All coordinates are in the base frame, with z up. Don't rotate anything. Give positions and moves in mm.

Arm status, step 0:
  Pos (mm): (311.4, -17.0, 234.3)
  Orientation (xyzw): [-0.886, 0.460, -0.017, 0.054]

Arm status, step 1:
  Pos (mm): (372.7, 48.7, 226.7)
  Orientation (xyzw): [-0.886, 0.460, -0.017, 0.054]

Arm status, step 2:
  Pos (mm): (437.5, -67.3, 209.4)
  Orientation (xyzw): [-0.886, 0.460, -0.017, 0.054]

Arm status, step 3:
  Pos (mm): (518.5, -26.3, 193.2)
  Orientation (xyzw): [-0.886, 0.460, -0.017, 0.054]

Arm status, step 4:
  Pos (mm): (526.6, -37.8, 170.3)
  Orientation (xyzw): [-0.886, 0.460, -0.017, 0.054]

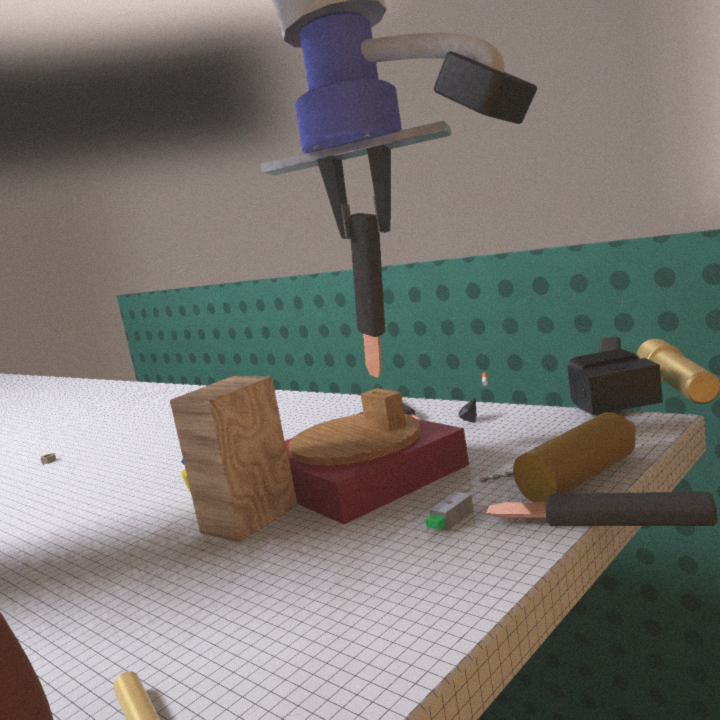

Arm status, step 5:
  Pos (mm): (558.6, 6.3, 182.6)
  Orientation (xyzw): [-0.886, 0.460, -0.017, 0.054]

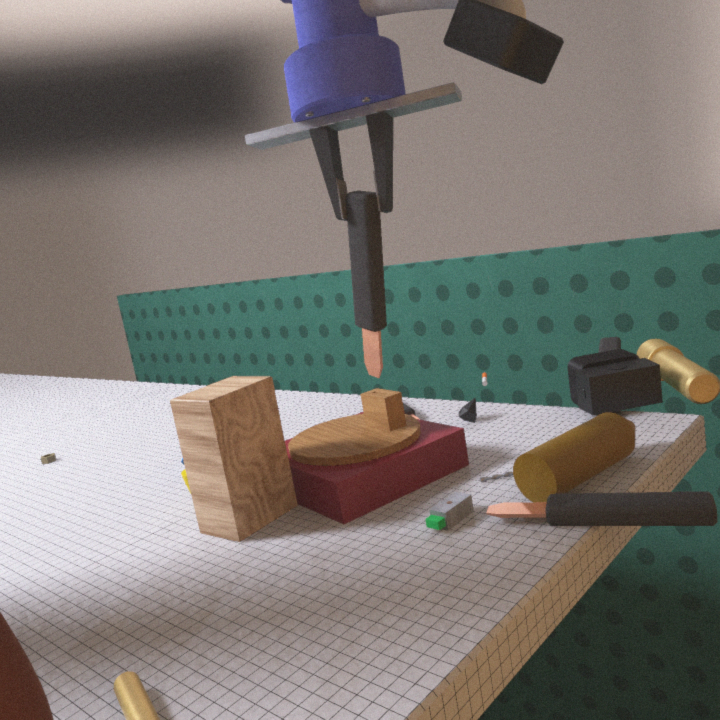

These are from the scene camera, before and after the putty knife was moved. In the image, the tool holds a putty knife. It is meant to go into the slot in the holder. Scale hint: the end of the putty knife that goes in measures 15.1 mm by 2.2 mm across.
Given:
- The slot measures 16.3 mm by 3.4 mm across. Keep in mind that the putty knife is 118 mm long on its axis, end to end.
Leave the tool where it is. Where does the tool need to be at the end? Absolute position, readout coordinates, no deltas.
(558.6, 6.3, 182.6)
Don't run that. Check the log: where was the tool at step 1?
(372.7, 48.7, 226.7)
